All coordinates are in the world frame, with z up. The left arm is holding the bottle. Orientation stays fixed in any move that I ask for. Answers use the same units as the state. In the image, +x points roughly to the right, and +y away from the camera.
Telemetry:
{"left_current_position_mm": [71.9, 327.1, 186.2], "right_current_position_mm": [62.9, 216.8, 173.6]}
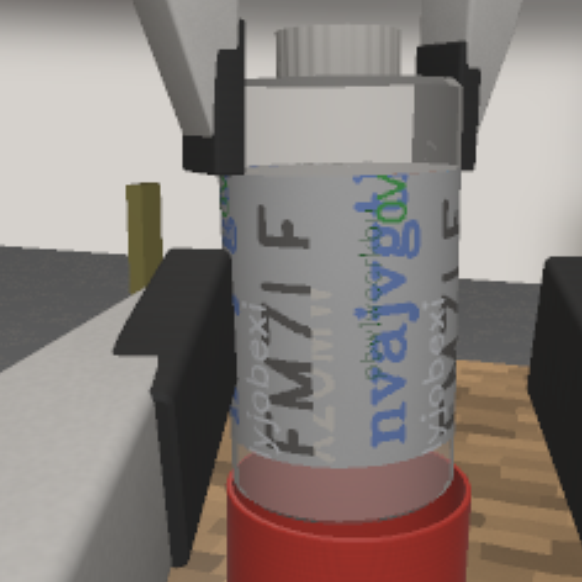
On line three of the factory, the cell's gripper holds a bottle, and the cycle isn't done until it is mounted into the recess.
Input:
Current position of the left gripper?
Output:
[71.9, 327.1, 186.2]
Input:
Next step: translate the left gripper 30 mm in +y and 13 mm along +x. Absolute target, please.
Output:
[84.9, 357.1, 186.2]
